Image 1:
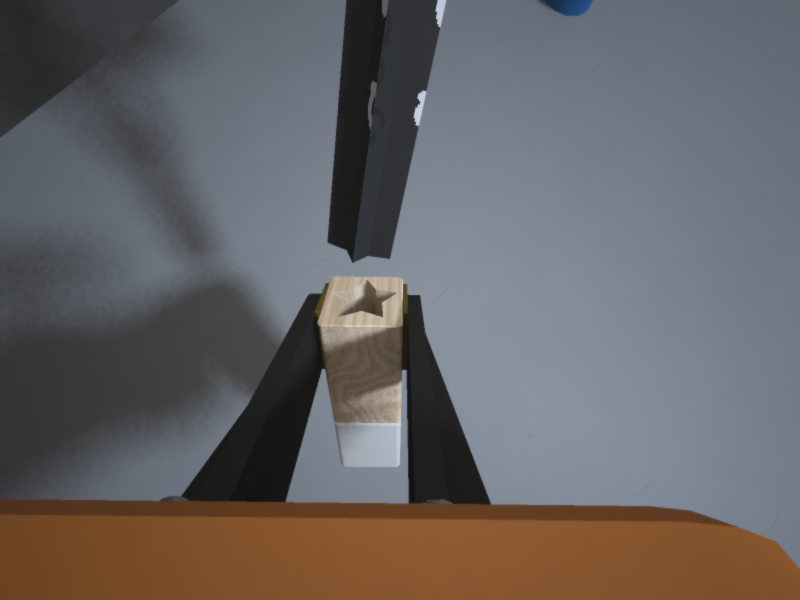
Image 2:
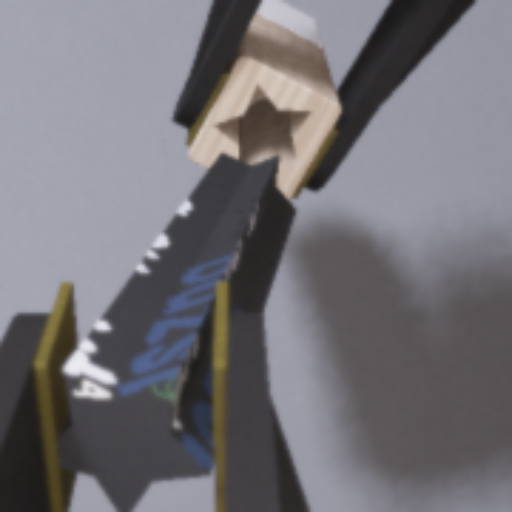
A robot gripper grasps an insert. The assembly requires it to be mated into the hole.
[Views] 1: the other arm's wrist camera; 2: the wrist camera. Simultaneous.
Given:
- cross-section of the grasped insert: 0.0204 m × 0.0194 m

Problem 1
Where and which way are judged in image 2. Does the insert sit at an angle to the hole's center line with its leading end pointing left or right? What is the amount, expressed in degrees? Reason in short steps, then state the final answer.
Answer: Leading end at [250, 192]
50 mm back along its center line: [210, 269]
If it were straight, that would be at [253, 305]
The difference has a component of 40.7 px left
At about 5.9 px/mm, that's 40.7 / 5.9 = 6.9 mm
Its tail end leans asin(6.9 / 50) = 8° that way, so its leading end points right
Final answer: Right, 8°
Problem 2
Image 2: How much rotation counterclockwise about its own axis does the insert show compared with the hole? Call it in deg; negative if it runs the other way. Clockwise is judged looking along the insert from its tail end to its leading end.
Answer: 27
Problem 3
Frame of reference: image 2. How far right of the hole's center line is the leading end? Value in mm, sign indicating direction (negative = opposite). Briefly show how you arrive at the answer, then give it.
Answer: Leading end at [250, 192], hole at [264, 133]
Gap along the axis ≈ 14.9 mm
Pushed straight in, it lands at [249, 167]
Its miss has a component of 16.3 px left
Scale that way ≈ 4.42 px/mm
Offset = 16.3 / 4.42 = 3.7 mm
Final answer: -3.7
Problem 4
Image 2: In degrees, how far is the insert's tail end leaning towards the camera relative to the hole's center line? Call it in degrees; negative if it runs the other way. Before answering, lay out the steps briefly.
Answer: Leading end at [250, 192]
50 mm back along its center line: [210, 269]
If it were straight, that would be at [253, 305]
The difference has a component of 34.9 px towards the camera
At about 5.21 px/mm, that's 34.9 / 5.21 = 6.7 mm
Its tail end leans asin(6.7 / 50) = 8° that way, so its leading end points away from the camera
Final answer: 8
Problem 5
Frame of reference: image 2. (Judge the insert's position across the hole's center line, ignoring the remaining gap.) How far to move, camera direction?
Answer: 7.8 mm toward the camera.
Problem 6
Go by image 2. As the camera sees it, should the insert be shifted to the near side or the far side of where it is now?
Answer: the near side
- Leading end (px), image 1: [361, 245]
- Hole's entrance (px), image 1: [363, 298]
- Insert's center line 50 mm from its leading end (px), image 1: [388, 61]
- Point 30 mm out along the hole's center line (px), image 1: [358, 211]
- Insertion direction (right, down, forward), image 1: [-0.01, 0.80, 0.60]
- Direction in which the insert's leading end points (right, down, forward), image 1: [-0.20, 0.76, 0.62]
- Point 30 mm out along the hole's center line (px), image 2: [267, 184]
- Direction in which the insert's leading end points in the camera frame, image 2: [0.13, -0.37, 0.92]
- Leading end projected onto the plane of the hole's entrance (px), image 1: [363, 284]
